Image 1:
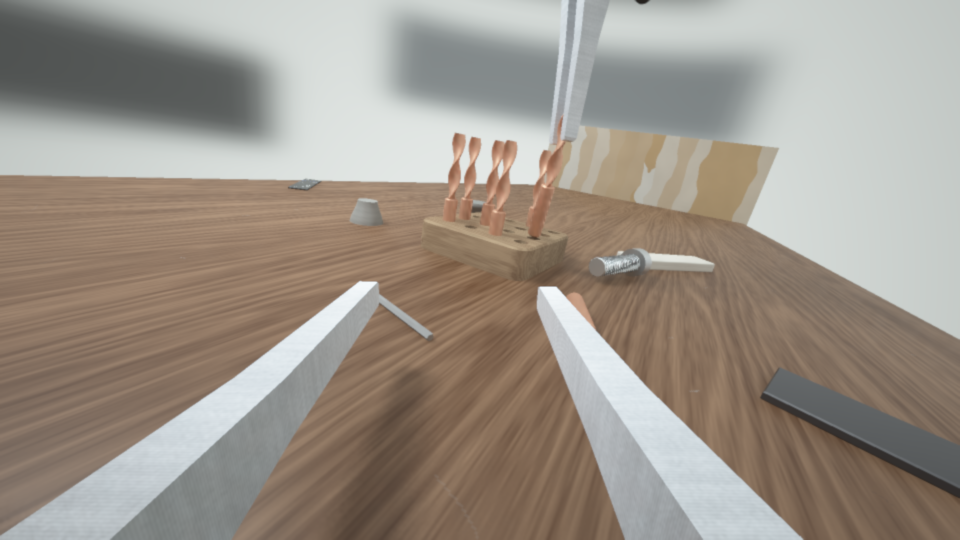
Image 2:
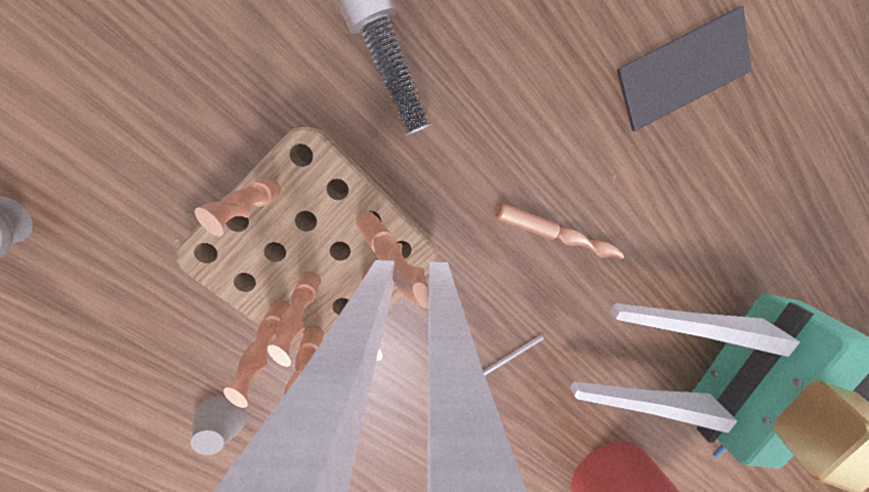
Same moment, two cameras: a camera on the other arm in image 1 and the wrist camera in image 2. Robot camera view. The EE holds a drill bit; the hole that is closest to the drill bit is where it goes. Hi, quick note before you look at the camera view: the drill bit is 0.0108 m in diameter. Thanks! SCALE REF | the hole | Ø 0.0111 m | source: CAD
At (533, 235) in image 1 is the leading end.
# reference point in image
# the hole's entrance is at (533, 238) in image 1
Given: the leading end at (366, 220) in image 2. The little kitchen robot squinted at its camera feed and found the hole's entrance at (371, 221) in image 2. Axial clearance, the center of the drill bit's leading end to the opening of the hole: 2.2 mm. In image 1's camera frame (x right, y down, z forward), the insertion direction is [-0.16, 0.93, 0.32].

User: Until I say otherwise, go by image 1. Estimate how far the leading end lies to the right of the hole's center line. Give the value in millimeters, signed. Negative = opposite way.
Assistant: -0.4
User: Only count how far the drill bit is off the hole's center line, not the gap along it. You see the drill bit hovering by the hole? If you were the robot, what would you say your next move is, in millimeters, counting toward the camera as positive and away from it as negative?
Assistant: +2.6 mm
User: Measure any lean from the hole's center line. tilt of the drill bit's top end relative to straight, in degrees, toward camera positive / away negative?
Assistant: +11°
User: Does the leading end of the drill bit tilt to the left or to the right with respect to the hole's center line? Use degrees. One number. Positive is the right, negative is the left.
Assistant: -4
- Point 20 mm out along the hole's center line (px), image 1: (538, 214)
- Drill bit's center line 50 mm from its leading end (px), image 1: (551, 174)
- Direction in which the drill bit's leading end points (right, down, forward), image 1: [-0.19, 0.85, 0.49]
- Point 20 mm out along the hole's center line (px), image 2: (371, 230)
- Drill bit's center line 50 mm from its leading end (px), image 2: (389, 250)
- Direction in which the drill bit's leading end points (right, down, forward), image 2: [-0.35, -0.30, 0.89]
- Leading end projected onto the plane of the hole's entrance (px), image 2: (366, 219)
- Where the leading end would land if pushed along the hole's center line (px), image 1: (533, 237)
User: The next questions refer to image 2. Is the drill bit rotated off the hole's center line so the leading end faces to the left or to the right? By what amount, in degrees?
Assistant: Left, 11°
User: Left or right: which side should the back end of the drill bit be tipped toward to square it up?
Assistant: Left
